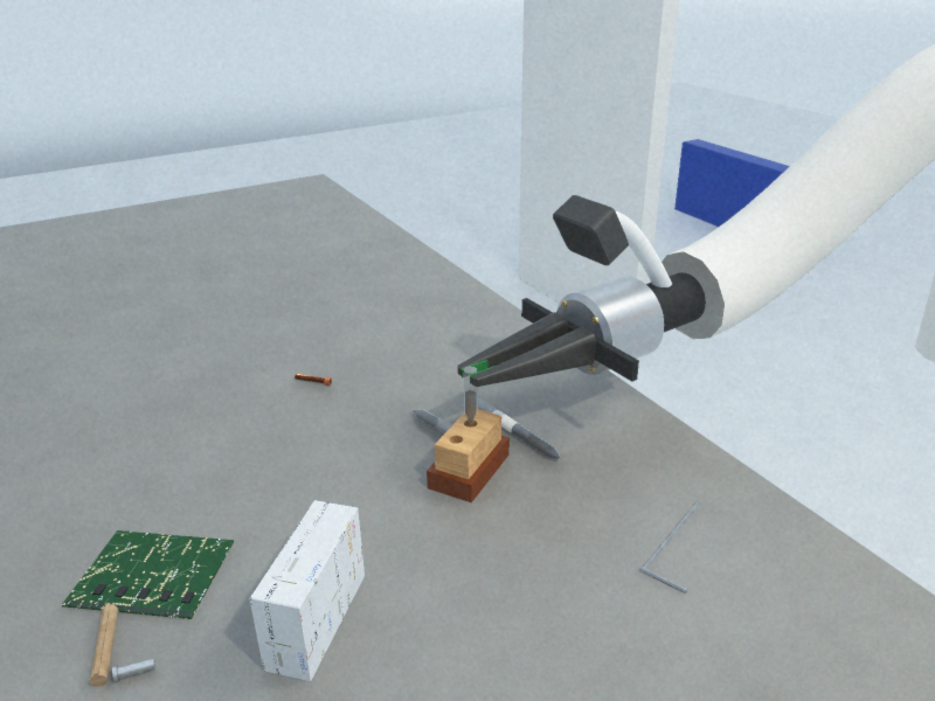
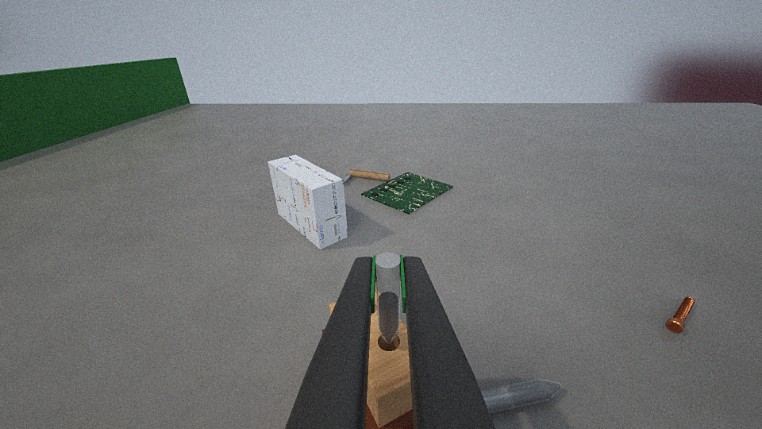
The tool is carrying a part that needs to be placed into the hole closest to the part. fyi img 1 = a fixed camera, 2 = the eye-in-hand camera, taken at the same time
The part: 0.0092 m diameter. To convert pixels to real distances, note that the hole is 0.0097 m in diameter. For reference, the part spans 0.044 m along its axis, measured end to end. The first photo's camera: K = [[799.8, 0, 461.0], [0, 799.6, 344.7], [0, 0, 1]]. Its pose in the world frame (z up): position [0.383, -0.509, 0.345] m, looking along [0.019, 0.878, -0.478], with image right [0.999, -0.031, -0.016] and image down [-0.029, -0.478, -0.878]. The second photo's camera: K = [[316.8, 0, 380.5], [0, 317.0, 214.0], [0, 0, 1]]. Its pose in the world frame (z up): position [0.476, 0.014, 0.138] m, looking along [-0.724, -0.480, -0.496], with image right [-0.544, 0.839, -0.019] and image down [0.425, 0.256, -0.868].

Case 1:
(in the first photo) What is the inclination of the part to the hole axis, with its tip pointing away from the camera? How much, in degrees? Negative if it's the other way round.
0
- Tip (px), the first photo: (470, 423)
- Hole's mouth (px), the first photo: (470, 423)
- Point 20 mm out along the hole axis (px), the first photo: (470, 399)
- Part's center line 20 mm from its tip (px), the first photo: (470, 399)
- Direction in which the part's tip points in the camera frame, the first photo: [0.02, 0.88, 0.48]
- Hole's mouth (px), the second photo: (388, 341)
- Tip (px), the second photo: (388, 341)
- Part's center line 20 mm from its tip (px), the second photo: (388, 308)
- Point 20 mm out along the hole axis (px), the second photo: (388, 307)
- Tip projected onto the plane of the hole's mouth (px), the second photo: (388, 341)
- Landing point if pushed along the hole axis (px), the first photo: (470, 423)
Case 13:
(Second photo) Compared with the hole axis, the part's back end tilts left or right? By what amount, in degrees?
0°
